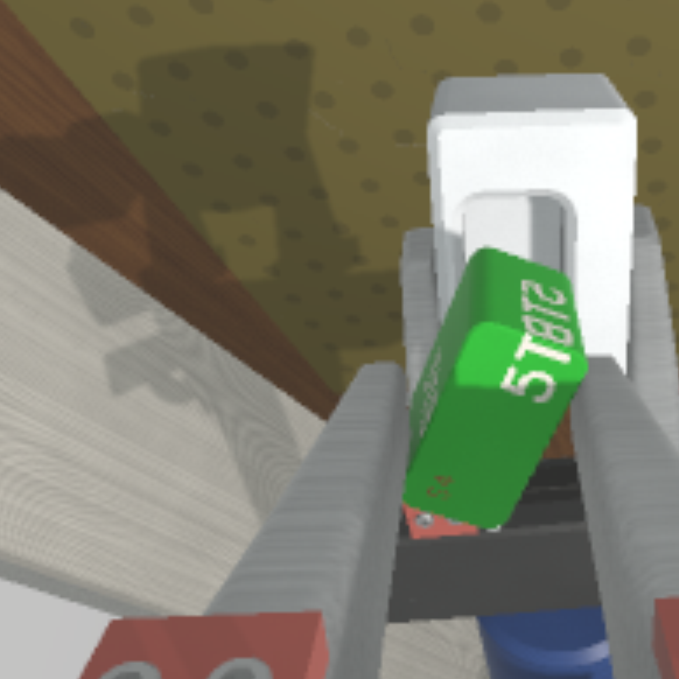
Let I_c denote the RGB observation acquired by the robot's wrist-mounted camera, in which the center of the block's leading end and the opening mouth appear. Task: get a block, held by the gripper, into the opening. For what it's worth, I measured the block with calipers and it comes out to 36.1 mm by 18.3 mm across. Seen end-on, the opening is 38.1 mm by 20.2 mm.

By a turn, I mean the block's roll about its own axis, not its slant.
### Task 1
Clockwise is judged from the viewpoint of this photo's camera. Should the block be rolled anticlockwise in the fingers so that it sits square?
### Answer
Yes
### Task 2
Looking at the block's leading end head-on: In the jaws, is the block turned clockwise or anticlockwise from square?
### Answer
Anticlockwise
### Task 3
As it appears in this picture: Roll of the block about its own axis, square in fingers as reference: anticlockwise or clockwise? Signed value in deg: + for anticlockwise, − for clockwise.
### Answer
-23
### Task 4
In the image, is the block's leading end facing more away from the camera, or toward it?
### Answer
Away
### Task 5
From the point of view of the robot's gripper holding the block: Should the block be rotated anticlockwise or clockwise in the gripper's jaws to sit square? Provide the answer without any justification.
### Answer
Anticlockwise
